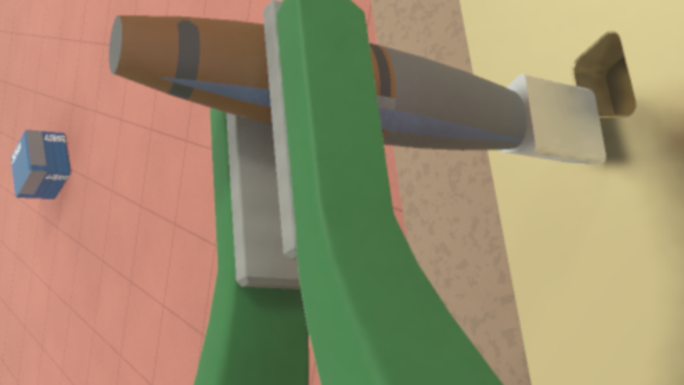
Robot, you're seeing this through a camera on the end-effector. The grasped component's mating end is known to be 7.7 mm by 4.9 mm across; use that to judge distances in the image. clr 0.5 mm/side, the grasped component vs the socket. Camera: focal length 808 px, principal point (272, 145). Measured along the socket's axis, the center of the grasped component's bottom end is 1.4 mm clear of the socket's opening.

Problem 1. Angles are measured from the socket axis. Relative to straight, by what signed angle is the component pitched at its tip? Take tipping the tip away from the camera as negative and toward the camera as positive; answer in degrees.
+6°
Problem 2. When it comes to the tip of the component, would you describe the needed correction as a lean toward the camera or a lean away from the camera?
Away
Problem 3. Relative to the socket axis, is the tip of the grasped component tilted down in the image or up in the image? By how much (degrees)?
2° down
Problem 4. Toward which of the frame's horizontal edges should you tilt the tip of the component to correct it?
Toward the top edge
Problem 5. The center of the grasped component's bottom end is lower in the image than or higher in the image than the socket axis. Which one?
Lower
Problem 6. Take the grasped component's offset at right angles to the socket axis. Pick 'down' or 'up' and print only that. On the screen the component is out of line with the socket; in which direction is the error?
down
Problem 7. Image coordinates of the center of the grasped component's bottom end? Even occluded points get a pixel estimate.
(581, 132)
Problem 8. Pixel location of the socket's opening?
(600, 80)
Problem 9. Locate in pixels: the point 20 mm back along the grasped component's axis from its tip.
(422, 102)
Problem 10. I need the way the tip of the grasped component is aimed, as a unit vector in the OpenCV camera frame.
[0.88, 0.13, 0.46]
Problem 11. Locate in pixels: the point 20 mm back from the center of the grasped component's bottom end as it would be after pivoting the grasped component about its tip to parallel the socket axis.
(437, 113)
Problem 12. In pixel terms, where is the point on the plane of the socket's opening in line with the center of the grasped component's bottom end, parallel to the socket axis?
(590, 134)
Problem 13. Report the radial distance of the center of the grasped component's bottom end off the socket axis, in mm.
5.4
